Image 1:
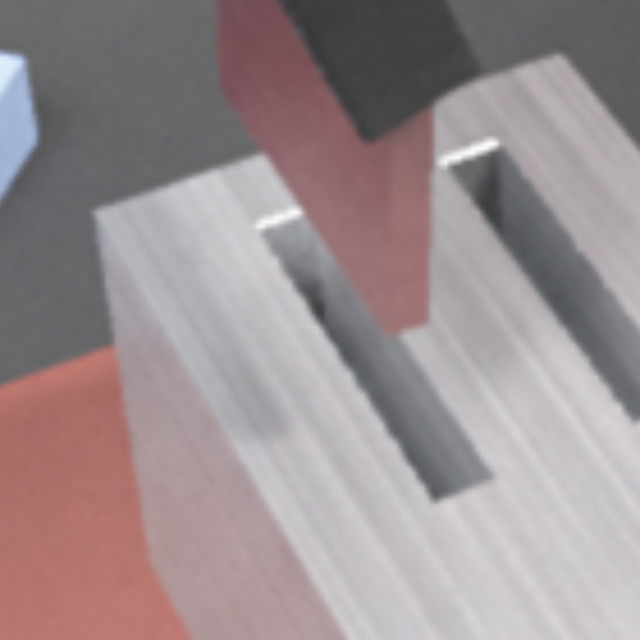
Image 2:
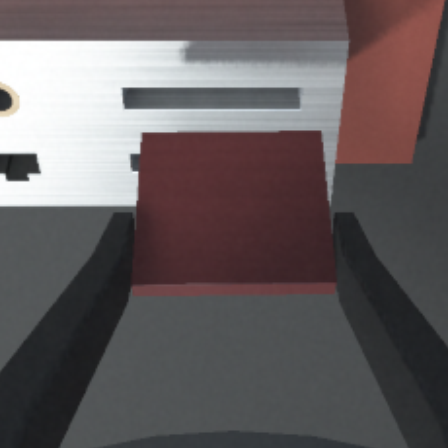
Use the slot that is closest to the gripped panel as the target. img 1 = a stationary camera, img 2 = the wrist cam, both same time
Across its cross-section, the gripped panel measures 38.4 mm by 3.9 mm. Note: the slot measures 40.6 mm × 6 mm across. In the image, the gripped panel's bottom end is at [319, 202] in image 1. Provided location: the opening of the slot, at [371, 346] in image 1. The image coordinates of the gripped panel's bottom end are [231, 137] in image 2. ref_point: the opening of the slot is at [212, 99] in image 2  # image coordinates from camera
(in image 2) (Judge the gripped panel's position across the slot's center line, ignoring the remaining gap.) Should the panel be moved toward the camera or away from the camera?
away from the camera
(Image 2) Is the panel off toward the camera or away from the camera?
toward the camera
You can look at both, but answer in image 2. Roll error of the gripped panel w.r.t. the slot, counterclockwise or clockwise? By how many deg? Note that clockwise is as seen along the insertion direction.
0°
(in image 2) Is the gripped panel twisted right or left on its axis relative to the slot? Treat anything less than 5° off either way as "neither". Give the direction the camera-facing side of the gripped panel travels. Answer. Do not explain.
neither
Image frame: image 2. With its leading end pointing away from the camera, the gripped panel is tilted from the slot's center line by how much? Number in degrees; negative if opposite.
-5
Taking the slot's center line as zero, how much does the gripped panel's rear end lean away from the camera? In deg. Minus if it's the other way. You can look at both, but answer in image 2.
5
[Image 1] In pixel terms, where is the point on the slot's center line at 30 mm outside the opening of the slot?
[349, 101]
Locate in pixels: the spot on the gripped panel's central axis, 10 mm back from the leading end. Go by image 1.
[319, 115]
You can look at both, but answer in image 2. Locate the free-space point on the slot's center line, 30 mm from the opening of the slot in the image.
[210, 191]
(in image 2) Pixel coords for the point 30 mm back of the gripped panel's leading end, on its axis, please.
[233, 248]
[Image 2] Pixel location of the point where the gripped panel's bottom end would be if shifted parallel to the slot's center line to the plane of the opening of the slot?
[231, 91]
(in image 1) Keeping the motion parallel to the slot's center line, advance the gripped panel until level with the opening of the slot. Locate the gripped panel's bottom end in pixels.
[331, 324]
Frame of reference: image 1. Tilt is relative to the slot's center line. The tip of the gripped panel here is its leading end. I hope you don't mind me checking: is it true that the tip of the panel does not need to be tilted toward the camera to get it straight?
Yes
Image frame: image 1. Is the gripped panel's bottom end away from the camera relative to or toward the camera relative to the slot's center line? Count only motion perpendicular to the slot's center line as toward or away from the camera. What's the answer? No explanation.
away
